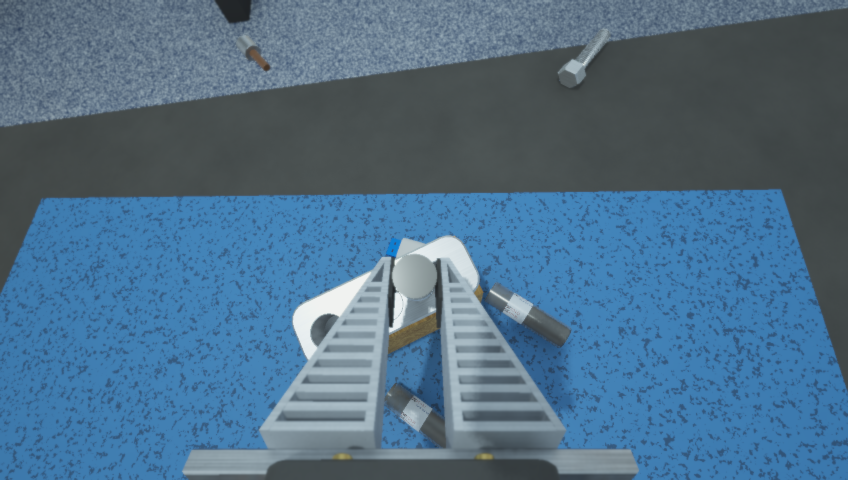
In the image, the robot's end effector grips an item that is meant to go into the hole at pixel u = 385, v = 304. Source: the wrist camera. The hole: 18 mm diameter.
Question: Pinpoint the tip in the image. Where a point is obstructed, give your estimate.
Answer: (418, 286)

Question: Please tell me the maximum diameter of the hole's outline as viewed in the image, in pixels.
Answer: 35 px

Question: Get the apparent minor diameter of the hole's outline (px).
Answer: 34 px

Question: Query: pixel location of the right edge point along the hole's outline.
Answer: (402, 304)

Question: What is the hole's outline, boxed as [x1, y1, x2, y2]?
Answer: [368, 286, 402, 321]

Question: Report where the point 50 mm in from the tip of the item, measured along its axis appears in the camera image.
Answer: (415, 277)

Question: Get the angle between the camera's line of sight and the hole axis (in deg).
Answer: 7 degrees

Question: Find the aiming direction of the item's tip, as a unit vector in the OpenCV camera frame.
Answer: [0.01, 0.19, 0.98]

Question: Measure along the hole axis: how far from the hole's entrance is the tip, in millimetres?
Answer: Hard to tell from nearly end-on: about 0 to 5 mm. A look from the side would settle it.

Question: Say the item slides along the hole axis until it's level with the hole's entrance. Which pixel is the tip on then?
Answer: (418, 286)

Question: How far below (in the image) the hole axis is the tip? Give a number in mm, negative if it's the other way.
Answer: -9.0

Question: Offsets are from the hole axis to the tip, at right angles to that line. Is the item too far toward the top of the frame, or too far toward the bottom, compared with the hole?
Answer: Too far toward the top

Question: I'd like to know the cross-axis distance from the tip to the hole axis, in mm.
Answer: 19.4 mm
